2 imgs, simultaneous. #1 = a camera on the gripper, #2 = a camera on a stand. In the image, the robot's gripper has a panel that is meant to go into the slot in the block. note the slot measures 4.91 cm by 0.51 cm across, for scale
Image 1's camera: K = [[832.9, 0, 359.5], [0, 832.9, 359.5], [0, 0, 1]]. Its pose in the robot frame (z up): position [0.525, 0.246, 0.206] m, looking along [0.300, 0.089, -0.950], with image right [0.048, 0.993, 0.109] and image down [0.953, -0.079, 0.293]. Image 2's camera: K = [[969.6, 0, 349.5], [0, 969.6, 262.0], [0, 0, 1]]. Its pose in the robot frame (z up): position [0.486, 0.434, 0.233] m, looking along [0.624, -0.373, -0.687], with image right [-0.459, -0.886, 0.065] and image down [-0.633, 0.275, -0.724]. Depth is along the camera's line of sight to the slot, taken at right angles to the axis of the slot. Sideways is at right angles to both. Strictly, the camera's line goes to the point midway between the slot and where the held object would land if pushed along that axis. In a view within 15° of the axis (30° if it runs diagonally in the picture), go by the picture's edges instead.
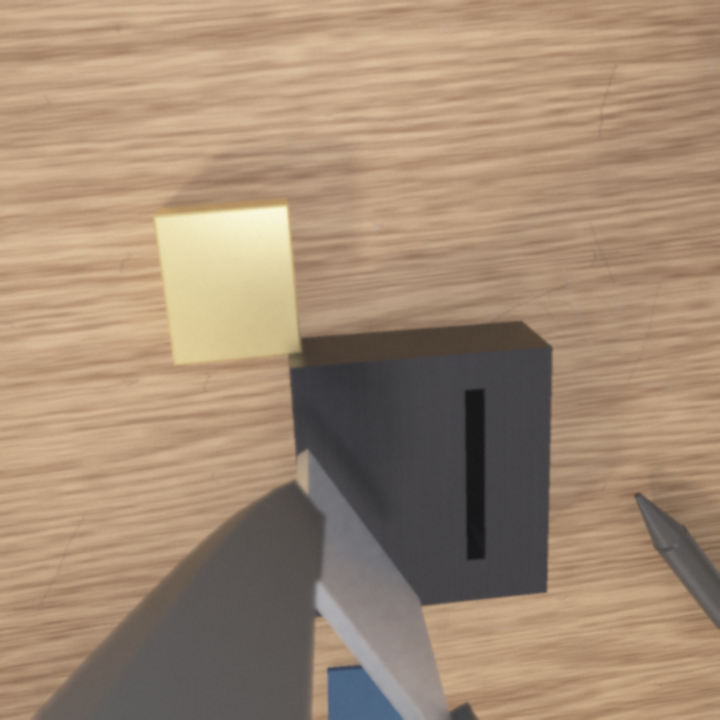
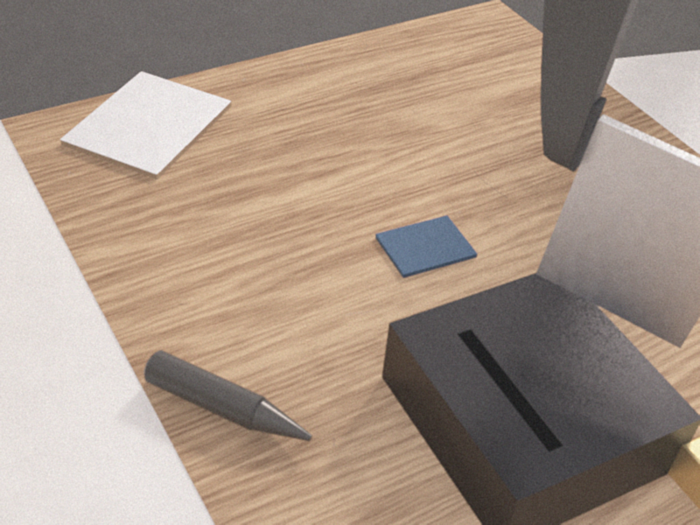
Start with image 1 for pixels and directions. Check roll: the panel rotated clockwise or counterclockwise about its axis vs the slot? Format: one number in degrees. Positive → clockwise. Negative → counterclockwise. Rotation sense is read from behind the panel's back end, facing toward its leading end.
-31
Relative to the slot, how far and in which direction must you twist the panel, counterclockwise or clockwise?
Twist it 31° clockwise.
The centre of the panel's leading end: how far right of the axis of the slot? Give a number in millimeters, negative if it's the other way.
-31.7
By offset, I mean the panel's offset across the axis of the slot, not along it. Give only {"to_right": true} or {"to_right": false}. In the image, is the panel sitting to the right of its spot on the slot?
{"to_right": false}
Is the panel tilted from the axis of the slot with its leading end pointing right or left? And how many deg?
right, 1°
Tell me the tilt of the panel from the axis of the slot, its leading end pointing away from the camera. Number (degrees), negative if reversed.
5
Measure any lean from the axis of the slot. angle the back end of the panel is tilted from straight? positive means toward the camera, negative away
+5°
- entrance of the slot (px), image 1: (475,477)
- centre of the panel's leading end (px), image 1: (359,528)
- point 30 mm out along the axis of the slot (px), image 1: (507,533)
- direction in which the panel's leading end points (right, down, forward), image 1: [-0.06, -0.22, 0.97]
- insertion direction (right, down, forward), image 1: [-0.11, -0.29, 0.95]
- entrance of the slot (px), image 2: (507,386)
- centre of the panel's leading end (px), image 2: (607,307)
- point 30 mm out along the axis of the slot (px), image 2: (526,317)
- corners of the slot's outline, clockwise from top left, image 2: (457,333), (470,328), (563,445), (548,451)
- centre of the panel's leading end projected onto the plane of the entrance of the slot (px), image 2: (592,350)
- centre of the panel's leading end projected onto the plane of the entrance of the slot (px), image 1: (351,492)
